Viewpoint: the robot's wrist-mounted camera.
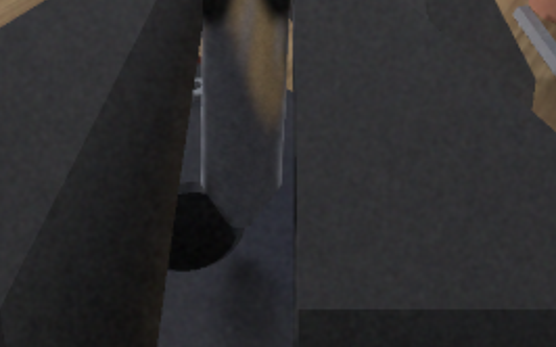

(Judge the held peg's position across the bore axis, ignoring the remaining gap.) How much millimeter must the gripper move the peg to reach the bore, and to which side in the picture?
6.8 mm to the left
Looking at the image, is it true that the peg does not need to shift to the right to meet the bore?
Yes
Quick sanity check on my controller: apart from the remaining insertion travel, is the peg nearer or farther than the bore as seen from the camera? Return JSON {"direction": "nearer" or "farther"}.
{"direction": "nearer"}
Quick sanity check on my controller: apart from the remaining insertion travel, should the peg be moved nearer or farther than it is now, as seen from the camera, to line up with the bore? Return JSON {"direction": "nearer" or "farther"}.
{"direction": "farther"}
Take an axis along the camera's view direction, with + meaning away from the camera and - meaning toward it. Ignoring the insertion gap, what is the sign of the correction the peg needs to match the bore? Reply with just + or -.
+
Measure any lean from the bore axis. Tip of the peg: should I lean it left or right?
Right.
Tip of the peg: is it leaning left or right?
Left.
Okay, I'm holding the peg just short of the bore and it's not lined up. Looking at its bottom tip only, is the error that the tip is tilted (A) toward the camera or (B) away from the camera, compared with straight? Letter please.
A
